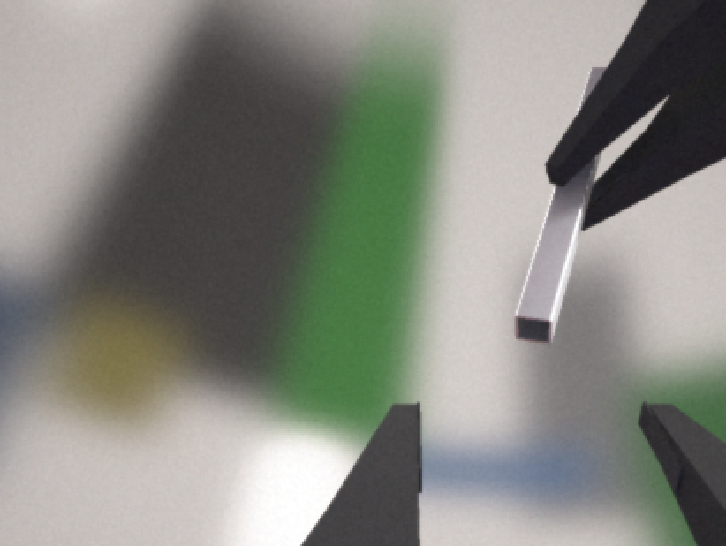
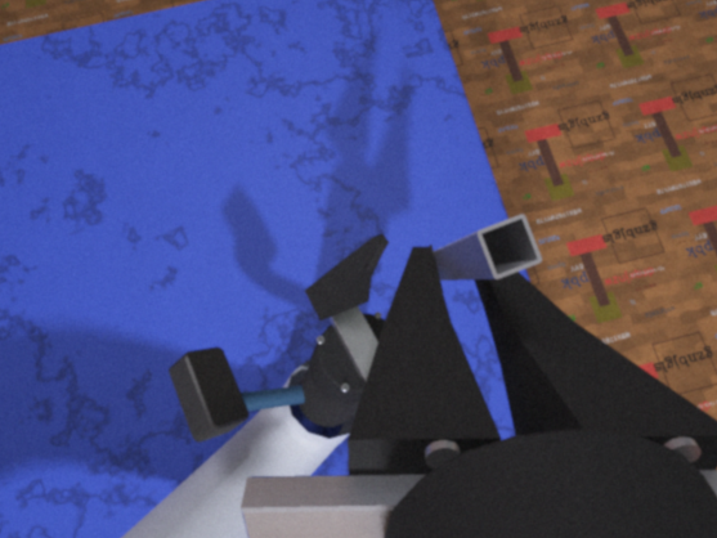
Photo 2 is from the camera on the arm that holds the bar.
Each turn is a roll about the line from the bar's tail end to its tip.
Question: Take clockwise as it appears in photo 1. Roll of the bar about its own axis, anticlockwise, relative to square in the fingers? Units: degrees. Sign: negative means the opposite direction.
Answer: -21
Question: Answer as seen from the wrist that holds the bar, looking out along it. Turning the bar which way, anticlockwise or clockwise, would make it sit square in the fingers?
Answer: Clockwise
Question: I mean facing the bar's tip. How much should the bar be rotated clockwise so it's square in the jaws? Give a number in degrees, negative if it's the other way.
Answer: -21
